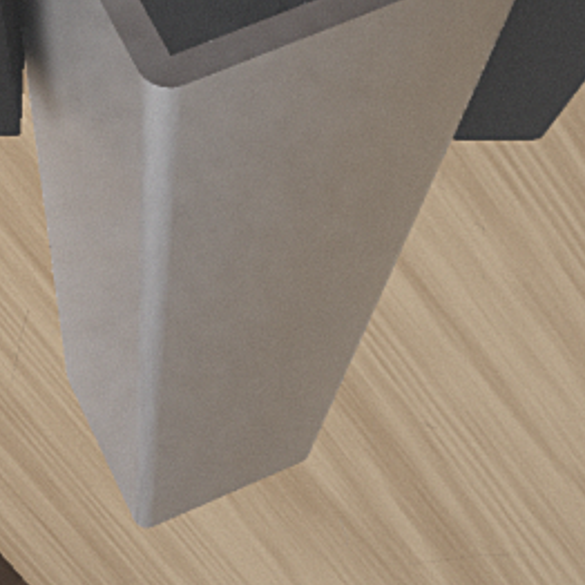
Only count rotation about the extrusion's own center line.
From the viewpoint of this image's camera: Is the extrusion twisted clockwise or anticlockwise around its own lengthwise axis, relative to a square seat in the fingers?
Anticlockwise
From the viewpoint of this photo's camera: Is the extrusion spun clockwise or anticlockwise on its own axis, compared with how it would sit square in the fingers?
Anticlockwise
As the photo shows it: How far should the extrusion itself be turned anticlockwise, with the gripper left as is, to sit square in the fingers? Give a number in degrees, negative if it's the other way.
-25
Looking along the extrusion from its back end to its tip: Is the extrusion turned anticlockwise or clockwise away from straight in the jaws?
Anticlockwise
